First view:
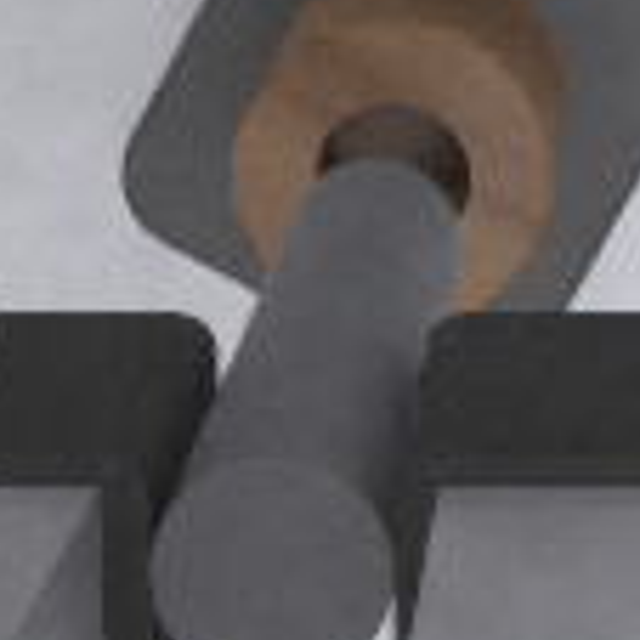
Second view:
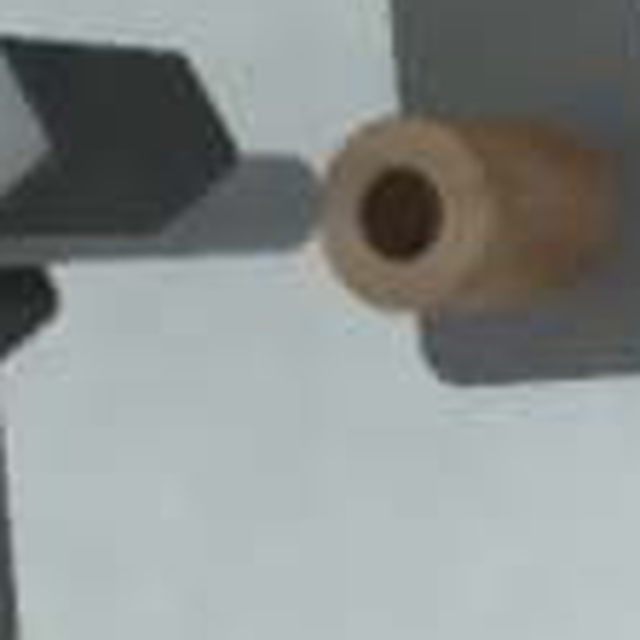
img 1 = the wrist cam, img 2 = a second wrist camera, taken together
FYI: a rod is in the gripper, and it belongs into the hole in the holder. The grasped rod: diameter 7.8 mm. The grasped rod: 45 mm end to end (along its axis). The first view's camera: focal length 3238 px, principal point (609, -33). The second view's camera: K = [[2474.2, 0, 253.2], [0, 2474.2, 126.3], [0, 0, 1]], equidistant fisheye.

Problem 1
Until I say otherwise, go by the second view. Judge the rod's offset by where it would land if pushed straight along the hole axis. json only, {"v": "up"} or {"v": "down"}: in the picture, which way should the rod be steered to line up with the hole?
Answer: {"v": "down"}
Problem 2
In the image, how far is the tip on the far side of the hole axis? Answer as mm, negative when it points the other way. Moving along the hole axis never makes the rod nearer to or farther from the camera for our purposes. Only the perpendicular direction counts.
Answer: 0.2
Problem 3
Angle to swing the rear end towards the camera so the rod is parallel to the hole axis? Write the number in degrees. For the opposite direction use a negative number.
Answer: 0
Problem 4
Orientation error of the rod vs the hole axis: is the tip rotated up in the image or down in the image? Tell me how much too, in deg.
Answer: 0 degrees
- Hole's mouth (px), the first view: (392, 179)
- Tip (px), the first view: (374, 242)
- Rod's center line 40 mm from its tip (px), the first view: (287, 526)
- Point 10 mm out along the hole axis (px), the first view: (378, 224)
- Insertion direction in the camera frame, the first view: [0.00, -0.15, 0.99]
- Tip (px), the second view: (280, 203)
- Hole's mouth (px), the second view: (400, 214)
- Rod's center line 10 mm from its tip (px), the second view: (207, 204)
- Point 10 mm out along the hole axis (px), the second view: (337, 216)
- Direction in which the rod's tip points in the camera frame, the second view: [0.55, 0.02, 0.84]
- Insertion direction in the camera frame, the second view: [0.55, 0.02, 0.84]
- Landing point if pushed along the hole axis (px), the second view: (397, 201)
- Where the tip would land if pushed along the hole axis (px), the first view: (399, 159)
